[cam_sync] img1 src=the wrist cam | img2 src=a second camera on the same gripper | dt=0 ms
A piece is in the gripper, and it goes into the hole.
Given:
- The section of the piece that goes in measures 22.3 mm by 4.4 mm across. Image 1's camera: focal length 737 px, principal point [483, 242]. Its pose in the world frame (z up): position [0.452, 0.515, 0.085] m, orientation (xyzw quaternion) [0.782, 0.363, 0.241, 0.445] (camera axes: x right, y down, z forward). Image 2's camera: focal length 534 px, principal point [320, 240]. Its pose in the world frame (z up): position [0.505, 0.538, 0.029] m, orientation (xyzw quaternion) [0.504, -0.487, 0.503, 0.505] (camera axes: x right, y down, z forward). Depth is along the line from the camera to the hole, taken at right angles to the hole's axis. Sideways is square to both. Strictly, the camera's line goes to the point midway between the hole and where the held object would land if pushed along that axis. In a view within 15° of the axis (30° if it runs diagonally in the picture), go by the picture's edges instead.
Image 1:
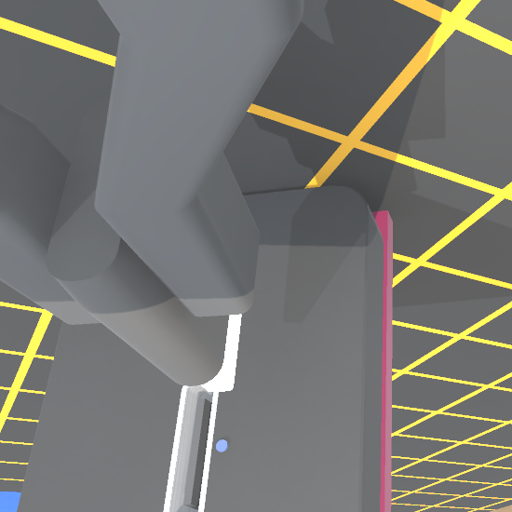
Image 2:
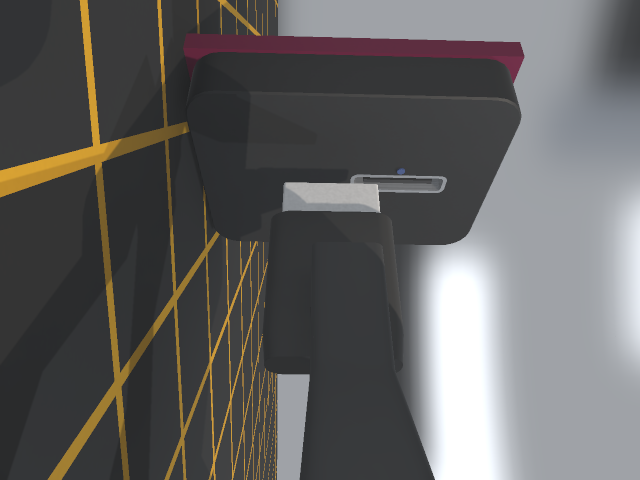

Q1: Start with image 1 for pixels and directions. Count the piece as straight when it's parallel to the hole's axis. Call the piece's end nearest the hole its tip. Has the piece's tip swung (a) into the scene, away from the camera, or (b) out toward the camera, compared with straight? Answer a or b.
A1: a
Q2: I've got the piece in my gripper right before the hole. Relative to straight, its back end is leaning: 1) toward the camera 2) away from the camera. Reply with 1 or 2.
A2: 1
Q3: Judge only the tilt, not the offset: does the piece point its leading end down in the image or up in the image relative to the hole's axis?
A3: down
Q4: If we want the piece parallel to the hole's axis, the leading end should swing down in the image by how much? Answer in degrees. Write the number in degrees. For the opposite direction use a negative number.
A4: -2.5
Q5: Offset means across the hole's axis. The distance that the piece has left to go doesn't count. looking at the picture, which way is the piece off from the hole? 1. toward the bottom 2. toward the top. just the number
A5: 2
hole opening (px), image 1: [192, 448]
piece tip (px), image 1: [227, 328]
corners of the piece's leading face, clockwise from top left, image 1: [222, 271], [247, 269], [233, 391], [206, 392]
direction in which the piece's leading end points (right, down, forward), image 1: [0.03, 0.48, 0.88]
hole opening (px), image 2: [397, 183]
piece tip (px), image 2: [330, 188]
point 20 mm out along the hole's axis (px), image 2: [403, 249]
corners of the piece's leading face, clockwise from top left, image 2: [283, 181], [378, 183], [376, 195], [284, 194]
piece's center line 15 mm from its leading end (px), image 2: [331, 238]
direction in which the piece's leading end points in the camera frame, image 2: [0.00, -0.79, 0.61]
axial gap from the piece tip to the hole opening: 8.1 mm
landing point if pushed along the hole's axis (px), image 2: [330, 163]
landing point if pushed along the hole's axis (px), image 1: [246, 345]
